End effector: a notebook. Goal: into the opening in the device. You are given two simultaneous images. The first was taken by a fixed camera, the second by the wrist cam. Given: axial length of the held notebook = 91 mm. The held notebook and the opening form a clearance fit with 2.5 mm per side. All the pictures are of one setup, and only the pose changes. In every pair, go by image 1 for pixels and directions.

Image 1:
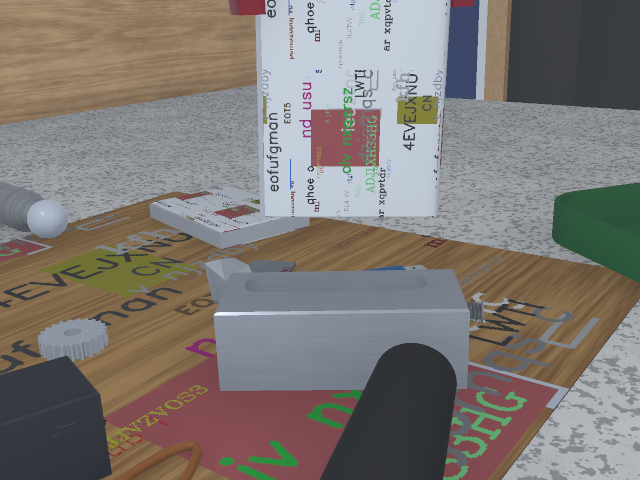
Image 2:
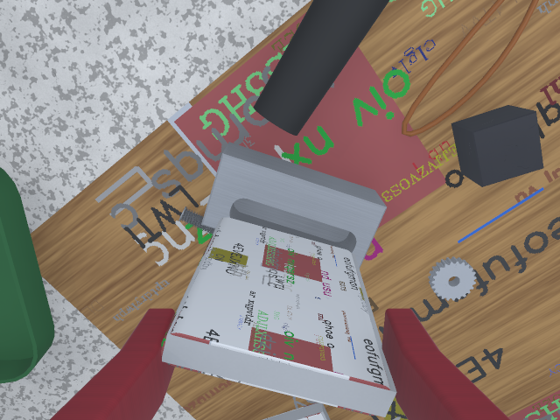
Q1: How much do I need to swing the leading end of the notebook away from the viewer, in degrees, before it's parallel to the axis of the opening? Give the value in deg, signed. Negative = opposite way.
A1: 0
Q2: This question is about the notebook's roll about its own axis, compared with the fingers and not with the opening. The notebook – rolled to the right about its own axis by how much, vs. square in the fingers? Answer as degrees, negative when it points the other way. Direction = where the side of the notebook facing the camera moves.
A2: -16
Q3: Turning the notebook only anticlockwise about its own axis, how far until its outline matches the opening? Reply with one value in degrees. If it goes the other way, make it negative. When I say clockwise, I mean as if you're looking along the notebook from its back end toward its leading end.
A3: -3
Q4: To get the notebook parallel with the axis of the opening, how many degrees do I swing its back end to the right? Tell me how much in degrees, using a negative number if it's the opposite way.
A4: -2
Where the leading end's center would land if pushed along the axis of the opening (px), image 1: (350, 285)
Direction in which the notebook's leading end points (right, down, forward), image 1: [0.00, 0.94, 0.33]
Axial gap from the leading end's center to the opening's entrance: 29 mm

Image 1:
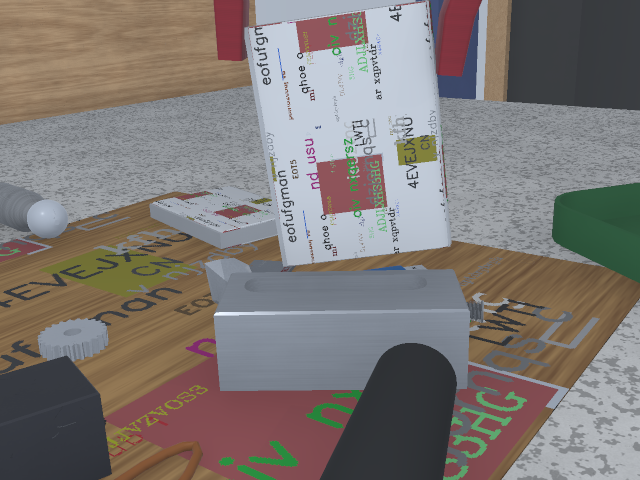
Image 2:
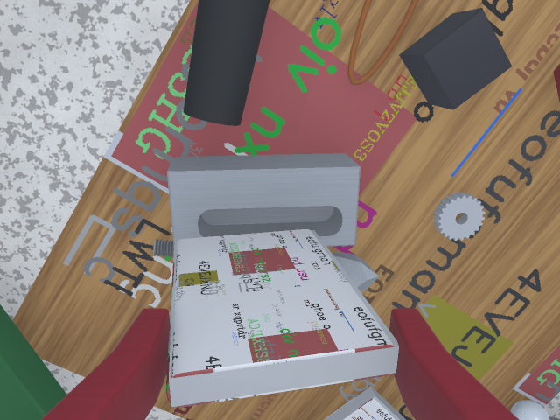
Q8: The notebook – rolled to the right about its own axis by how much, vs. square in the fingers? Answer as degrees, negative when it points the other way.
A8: 0
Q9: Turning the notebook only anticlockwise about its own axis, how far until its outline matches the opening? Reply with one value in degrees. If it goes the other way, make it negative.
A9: 0
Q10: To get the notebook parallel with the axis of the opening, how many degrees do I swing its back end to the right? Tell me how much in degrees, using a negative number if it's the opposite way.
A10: 6
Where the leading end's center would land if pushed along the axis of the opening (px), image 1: (367, 276)
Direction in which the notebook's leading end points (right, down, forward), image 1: [0.14, 0.94, 0.32]
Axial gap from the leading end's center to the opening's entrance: 10 mm

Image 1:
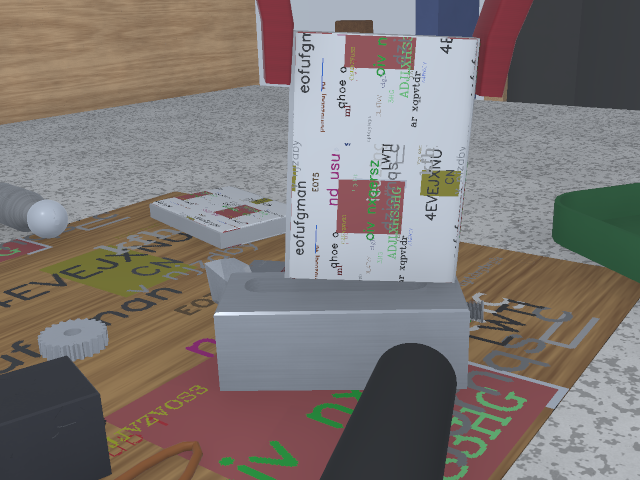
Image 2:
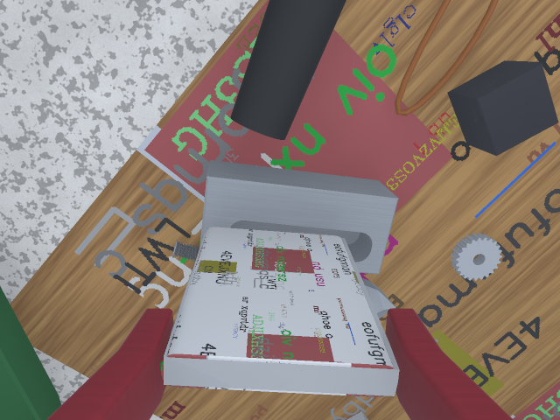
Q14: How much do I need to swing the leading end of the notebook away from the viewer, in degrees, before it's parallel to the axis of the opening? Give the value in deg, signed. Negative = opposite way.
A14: 0
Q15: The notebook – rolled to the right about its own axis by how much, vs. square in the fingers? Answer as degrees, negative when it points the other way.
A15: -5
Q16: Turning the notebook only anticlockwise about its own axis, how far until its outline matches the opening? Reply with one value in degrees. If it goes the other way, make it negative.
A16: -3
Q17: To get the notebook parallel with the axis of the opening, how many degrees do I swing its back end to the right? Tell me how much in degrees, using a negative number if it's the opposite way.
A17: -4
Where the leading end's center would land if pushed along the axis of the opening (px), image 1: (370, 282)
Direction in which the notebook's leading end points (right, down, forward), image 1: [-0.04, 0.94, 0.33]
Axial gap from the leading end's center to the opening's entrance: 3 mm
